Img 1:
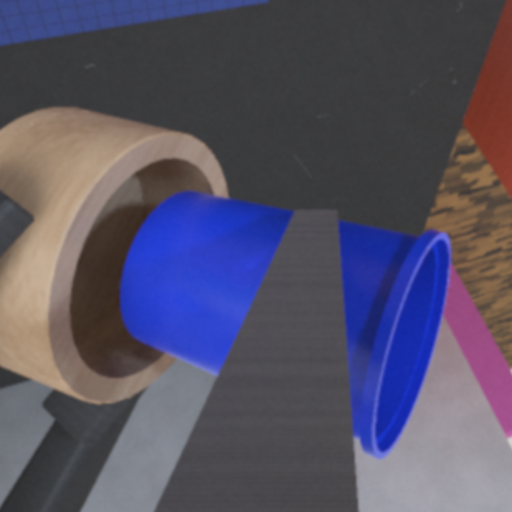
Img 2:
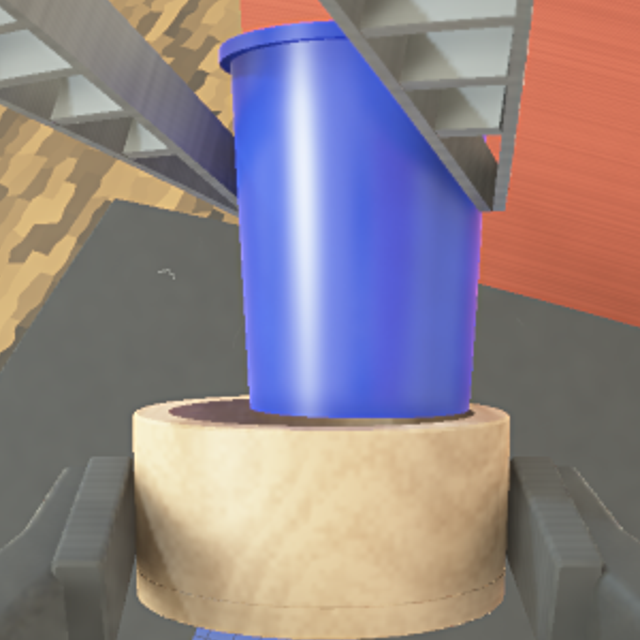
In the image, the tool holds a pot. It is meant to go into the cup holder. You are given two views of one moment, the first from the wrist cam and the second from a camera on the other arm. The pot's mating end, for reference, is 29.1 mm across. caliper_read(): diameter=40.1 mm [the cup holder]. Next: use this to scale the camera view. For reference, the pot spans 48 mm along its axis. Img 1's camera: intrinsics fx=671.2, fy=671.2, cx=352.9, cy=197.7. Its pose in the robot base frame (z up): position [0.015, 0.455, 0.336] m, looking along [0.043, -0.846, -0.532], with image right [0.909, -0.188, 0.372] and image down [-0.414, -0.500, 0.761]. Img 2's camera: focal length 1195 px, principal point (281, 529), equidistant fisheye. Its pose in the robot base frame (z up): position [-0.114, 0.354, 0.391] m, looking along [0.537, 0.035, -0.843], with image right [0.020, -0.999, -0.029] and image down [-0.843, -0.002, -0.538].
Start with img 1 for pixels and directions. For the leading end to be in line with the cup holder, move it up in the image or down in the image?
Down
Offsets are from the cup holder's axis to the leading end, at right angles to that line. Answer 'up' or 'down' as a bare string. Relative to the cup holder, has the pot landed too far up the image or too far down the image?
up
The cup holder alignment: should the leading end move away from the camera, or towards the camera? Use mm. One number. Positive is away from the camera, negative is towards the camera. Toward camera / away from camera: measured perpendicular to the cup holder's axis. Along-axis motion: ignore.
-6
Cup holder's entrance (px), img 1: (154, 267)
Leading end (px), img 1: (174, 266)
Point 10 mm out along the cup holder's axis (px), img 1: (202, 283)
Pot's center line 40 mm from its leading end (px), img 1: (372, 329)
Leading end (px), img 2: (359, 407)
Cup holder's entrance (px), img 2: (321, 409)
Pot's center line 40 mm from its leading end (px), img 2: (360, 107)
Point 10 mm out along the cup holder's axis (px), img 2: (321, 333)
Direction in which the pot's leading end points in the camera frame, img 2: [0.00, 0.98, 0.19]
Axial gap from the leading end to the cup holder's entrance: 0 mm
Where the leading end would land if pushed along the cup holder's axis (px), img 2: (359, 408)
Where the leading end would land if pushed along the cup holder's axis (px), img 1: (173, 266)
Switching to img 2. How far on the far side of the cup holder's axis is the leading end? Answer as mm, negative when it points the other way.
3
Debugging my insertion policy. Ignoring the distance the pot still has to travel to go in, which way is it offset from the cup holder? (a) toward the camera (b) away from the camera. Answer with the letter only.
b
